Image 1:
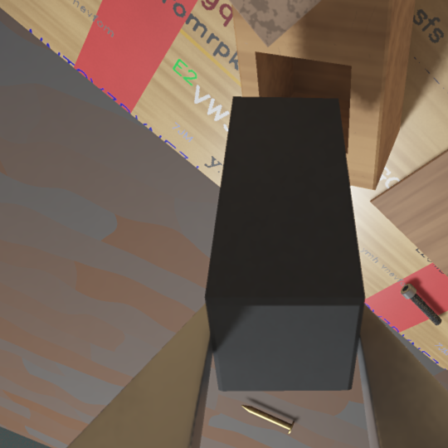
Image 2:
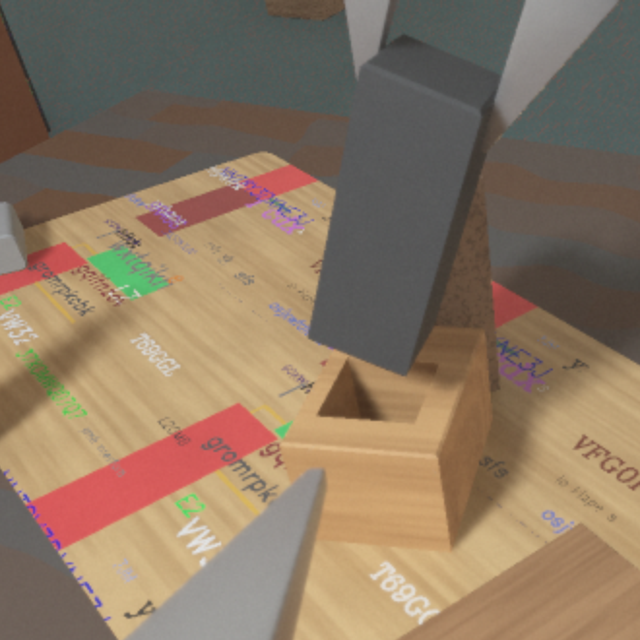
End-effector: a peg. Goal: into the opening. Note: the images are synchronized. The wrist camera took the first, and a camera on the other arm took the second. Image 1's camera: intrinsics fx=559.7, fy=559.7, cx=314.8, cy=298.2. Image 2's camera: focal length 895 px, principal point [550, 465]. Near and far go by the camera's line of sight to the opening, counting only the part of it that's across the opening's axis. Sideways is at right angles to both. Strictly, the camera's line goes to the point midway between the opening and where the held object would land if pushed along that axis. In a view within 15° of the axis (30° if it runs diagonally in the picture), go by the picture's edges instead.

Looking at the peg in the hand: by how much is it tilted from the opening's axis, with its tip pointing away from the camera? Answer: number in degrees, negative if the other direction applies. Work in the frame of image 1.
13

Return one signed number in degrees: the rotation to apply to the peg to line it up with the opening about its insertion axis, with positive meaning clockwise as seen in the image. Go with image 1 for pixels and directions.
-2

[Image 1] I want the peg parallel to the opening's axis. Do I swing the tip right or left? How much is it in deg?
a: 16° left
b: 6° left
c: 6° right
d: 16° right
d

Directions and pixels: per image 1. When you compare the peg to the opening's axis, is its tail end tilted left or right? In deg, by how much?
16° right
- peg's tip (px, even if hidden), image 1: [285, 142]
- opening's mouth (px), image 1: [303, 105]
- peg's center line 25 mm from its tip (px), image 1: [285, 186]
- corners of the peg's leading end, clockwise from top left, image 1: [237, 98], [334, 100], [328, 181], [242, 180]
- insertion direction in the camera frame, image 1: [0.31, -0.72, 0.61]
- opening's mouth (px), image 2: [379, 388]
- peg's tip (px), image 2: [373, 334]
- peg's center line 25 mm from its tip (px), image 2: [389, 269]
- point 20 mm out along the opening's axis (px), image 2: [370, 340]
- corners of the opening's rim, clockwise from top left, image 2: [347, 357], [439, 363], [414, 423], [315, 416]
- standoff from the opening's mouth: 22.5 mm
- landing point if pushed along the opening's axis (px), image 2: [383, 390]
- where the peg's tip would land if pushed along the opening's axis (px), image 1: [307, 107]

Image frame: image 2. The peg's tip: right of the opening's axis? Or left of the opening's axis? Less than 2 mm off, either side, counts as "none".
none

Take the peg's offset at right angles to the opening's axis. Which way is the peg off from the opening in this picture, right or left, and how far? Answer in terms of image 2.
Right, 1.2 mm

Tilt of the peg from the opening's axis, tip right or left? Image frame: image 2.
left

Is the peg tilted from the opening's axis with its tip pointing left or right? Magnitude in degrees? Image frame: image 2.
20° left
